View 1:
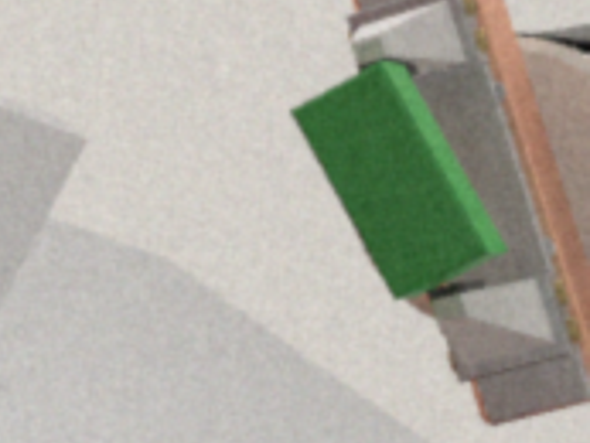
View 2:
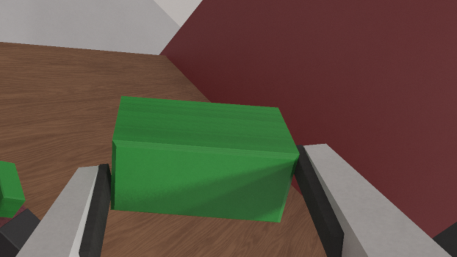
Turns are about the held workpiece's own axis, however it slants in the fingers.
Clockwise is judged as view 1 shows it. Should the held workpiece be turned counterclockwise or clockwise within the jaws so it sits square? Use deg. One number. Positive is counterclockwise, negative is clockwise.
-12

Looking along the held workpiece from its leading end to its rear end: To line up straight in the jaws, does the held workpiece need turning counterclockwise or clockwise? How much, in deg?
Clockwise, 12 degrees
